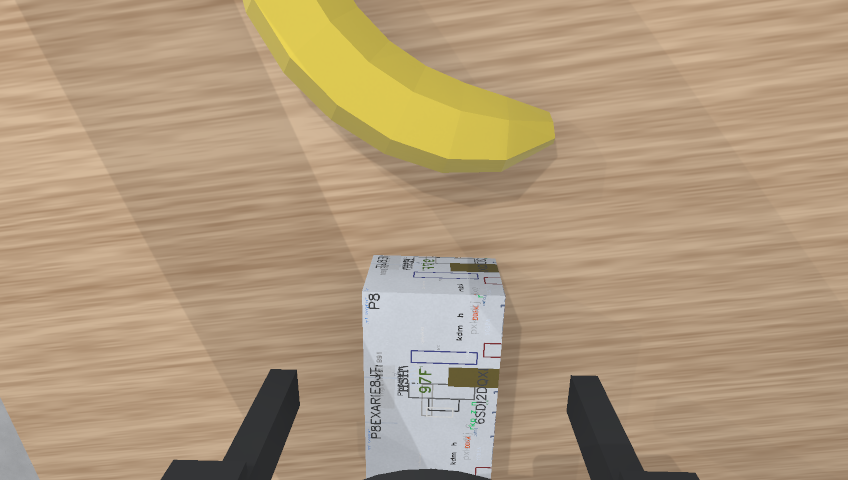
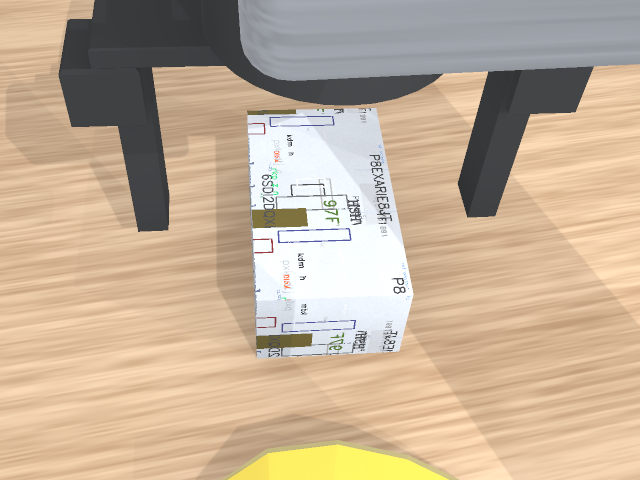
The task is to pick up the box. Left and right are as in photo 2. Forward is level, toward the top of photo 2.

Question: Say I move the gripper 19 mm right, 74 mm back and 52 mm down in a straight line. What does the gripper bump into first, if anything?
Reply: The table
